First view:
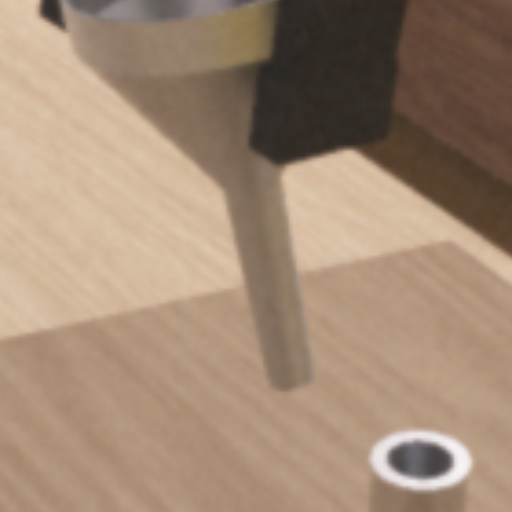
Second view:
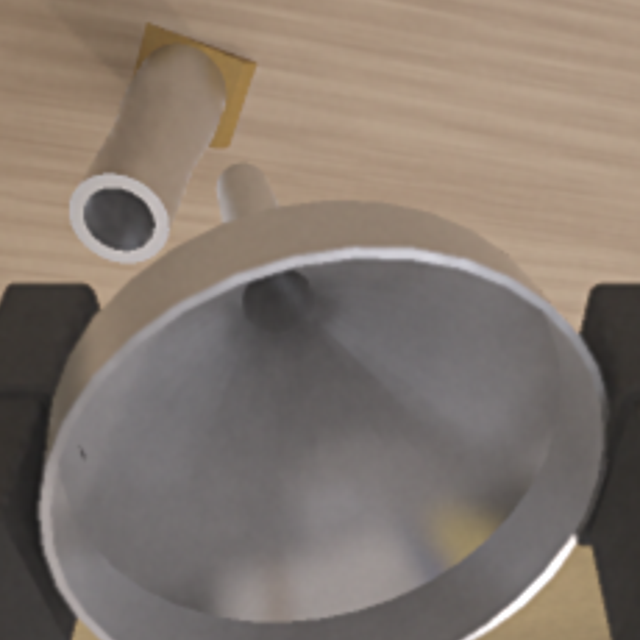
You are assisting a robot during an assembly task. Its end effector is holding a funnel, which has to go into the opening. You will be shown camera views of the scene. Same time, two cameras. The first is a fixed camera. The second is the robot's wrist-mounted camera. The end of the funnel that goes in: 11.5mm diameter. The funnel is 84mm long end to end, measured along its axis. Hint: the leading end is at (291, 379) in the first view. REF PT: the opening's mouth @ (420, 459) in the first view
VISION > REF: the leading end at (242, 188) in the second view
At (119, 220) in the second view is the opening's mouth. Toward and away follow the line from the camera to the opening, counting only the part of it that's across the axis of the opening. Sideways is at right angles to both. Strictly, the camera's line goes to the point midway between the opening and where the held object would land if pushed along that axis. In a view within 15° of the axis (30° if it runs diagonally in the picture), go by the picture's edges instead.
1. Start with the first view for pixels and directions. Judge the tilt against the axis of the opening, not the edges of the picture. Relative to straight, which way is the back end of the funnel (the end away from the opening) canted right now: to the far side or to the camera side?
Far side
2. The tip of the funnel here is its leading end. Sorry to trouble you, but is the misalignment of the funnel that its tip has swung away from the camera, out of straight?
No
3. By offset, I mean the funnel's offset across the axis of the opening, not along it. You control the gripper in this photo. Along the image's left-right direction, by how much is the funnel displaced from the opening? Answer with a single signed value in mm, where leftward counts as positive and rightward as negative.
+25.5 mm
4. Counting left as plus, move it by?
-25.5 mm
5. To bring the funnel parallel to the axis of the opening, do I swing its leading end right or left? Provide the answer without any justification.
left
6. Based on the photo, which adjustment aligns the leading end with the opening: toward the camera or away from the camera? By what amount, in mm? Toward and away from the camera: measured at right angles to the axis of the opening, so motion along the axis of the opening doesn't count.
toward, 11.4 mm
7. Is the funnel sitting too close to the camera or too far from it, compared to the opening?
Too far
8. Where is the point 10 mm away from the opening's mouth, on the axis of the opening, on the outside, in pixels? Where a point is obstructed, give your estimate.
(423, 416)
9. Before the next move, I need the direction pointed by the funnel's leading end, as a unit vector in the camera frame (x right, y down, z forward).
[0.17, 0.86, 0.49]
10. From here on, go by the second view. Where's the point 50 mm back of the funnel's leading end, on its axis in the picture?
(288, 331)
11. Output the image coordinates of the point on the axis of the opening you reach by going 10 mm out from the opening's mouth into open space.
(106, 246)
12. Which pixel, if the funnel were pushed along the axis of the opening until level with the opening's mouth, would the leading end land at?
(248, 166)
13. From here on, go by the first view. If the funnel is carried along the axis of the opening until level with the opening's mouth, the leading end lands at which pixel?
(290, 419)
